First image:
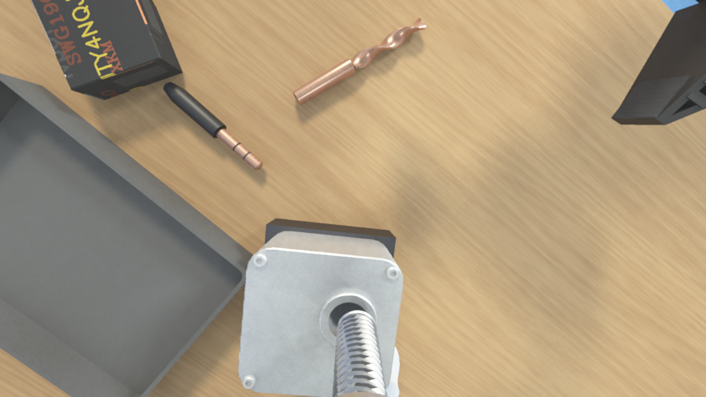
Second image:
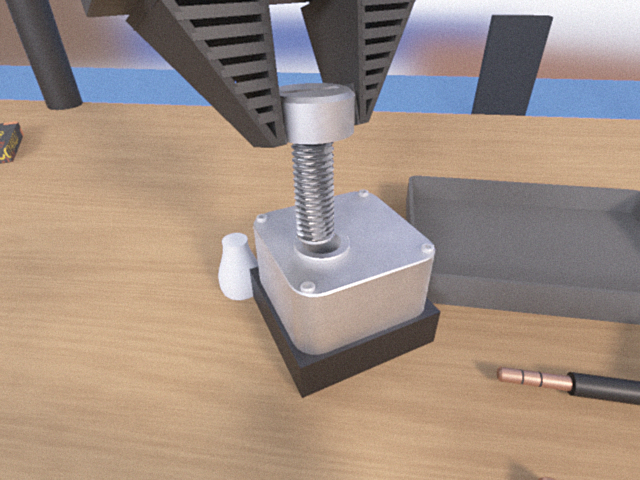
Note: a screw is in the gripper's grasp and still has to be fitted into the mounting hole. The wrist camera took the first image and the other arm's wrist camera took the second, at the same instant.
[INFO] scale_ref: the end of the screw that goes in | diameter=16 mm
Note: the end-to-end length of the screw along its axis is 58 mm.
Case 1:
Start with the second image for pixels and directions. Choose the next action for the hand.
Swing the screw's back end 5° nearer to the camera, pivoting on its tip. Move the screw 2.6 mm to the right and 1.9 mm further from the camera. Then push it straight in.
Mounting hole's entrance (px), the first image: (348, 321)
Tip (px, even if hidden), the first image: (356, 327)
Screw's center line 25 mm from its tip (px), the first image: (358, 380)
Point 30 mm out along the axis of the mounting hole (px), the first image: (351, 376)
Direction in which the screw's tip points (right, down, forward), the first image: [-0.01, -0.17, 0.99]
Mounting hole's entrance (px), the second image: (321, 241)
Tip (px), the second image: (315, 235)
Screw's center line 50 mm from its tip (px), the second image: (311, 113)
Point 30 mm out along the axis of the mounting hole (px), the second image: (321, 178)
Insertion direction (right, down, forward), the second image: [0.00, 0.82, 0.57]
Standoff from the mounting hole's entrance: 4.6 mm
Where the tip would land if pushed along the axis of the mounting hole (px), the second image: (315, 244)
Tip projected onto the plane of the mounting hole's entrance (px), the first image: (356, 320)
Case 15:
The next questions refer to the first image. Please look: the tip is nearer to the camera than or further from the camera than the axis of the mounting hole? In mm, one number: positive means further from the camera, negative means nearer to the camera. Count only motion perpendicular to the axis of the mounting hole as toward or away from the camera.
0.0
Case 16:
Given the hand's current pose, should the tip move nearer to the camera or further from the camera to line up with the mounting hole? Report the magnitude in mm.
0.0 mm
